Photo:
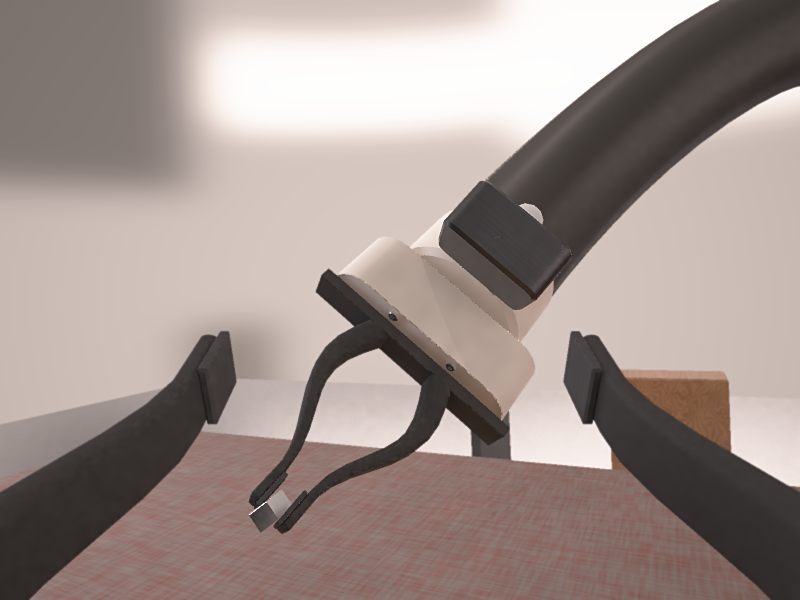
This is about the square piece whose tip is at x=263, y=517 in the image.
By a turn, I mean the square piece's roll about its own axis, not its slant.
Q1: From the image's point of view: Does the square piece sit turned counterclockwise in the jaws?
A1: No
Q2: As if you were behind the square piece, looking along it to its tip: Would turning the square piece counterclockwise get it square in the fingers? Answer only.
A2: No
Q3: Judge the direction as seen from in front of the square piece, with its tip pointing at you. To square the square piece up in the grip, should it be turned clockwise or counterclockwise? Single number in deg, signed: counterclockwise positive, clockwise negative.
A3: 11.9
